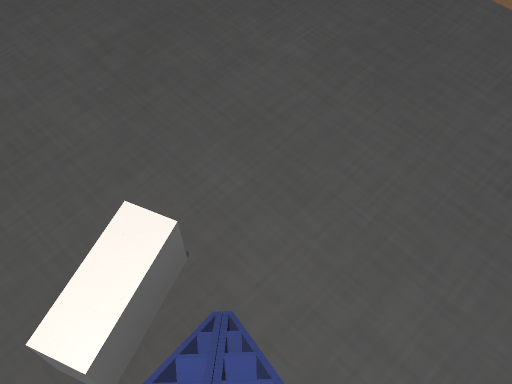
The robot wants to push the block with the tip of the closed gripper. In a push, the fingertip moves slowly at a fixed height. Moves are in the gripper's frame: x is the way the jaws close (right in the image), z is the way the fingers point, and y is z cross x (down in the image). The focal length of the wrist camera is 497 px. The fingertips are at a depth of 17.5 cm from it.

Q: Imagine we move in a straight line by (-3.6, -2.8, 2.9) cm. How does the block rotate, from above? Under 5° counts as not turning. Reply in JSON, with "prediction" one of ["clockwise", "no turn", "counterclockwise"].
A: {"prediction": "counterclockwise"}

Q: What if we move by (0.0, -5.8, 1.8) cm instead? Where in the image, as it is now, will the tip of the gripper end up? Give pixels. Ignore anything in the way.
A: (219, 158)

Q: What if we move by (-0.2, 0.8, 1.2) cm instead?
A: (219, 333)
